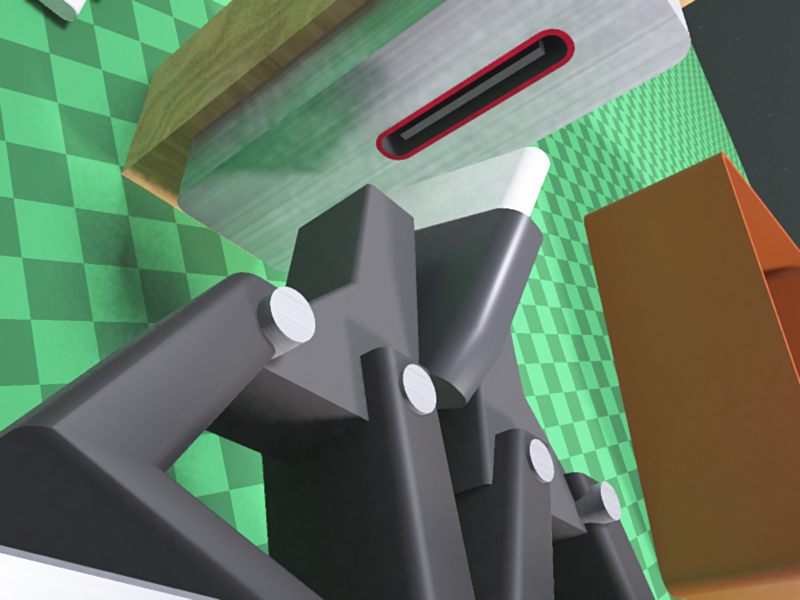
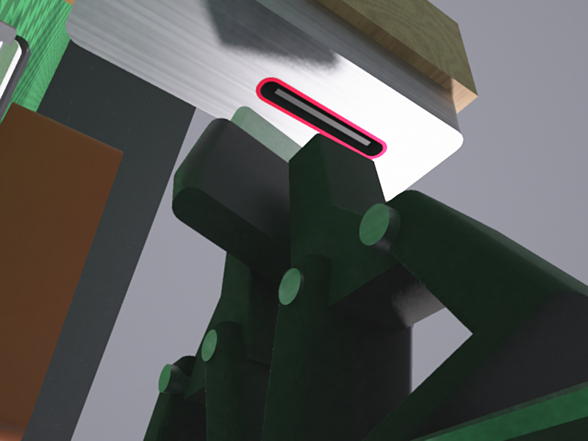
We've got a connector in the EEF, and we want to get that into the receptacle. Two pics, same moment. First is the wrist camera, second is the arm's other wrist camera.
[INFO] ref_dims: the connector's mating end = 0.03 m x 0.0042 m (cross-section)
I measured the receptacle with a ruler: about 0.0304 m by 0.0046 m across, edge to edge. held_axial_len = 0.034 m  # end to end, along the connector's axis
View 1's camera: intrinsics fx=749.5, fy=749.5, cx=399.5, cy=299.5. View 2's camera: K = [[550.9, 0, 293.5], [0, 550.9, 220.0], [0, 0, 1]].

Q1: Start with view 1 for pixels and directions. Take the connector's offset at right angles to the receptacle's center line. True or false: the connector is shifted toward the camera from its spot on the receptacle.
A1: False
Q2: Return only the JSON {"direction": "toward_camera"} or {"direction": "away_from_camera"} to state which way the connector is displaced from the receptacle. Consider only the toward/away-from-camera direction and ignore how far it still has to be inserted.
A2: {"direction": "away_from_camera"}
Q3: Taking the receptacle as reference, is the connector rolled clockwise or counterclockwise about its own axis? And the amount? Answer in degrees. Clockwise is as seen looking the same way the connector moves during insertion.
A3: 0°
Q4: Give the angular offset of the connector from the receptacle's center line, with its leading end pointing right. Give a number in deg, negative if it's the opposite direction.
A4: 20
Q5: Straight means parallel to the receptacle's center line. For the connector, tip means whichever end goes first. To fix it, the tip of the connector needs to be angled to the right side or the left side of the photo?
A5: It needs to be angled to the left side.
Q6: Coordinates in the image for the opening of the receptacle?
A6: (468, 100)
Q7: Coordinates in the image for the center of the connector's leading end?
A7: (453, 183)
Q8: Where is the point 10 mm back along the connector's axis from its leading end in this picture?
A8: (426, 237)
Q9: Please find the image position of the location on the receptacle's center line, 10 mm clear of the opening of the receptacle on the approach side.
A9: (470, 151)
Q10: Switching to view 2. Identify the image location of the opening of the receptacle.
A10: (324, 121)
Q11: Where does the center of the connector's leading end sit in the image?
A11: (300, 157)
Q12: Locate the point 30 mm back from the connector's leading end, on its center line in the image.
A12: (276, 244)
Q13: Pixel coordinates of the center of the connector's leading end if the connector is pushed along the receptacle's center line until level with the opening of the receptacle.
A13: (301, 117)
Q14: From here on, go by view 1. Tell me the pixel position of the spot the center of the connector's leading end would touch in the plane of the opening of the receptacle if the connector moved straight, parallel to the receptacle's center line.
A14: (452, 124)
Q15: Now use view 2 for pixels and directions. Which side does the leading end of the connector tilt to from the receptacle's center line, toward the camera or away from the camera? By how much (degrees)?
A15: away, 20°
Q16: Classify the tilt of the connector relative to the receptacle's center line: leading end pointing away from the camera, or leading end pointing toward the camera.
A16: away
